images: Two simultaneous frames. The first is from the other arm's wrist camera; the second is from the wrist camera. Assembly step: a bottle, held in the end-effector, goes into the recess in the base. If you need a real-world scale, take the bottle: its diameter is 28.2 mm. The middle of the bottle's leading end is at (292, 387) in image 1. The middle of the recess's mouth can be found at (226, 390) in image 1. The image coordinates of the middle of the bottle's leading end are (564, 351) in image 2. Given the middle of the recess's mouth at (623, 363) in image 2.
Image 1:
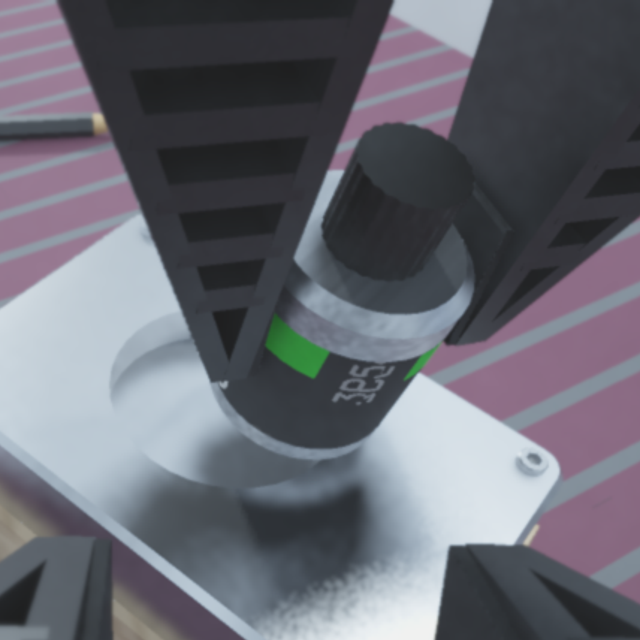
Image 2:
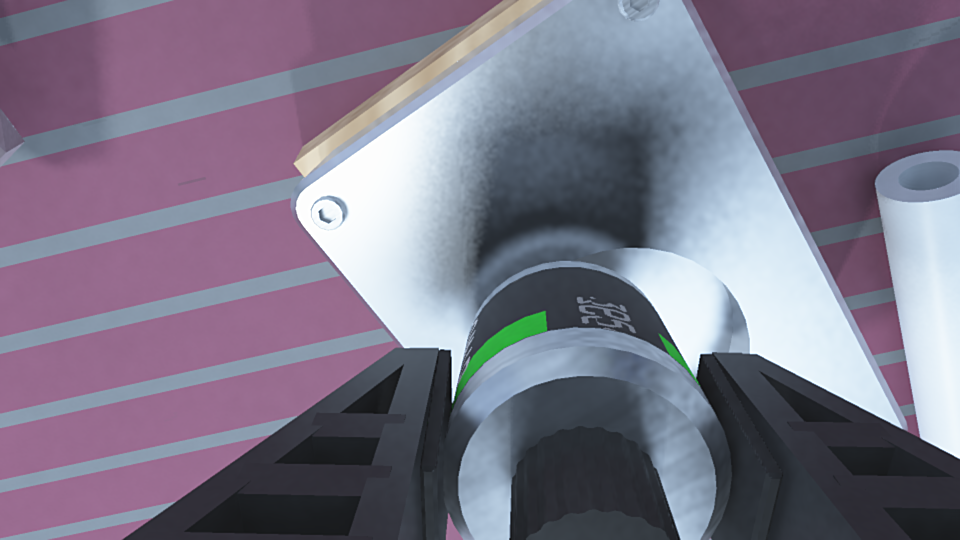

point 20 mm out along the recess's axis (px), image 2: (652, 450)
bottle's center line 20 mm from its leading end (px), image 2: (575, 421)
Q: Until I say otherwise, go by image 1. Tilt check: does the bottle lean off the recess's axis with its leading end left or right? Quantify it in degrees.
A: 6° left
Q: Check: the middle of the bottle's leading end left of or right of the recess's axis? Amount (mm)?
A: 9.8 mm right
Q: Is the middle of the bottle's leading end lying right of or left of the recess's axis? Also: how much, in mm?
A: 9.8 mm right
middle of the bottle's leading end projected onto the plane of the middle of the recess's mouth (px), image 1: (288, 399)
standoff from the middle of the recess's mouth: 3.1 mm
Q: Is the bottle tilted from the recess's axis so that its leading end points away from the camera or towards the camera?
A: away
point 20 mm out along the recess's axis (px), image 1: (249, 299)
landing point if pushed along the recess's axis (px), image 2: (562, 340)
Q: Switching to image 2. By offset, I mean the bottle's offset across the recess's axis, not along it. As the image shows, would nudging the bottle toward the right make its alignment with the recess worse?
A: No
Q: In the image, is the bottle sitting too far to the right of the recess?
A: No
